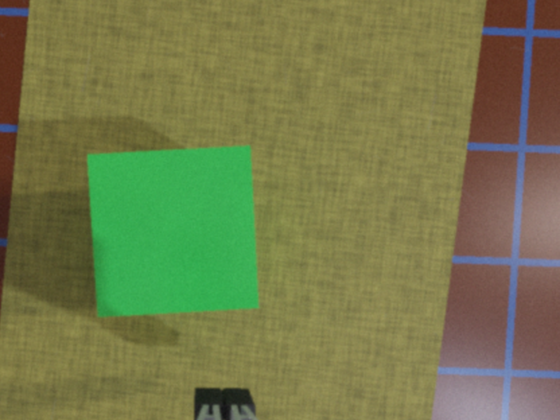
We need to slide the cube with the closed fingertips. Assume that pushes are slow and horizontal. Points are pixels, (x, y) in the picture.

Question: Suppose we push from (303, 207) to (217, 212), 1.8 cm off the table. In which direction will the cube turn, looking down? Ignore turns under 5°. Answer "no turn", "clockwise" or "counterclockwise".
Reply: counterclockwise

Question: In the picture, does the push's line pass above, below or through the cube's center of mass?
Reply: Above it

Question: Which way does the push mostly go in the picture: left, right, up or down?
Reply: left
